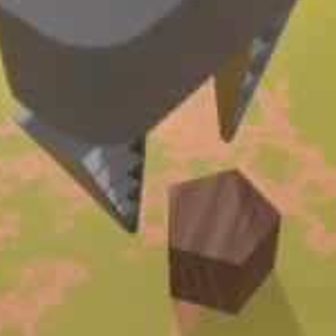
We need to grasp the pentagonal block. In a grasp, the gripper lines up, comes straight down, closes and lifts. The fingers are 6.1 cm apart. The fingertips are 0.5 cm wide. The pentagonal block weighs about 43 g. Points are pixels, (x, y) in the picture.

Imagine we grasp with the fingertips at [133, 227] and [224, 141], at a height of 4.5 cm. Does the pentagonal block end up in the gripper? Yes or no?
No
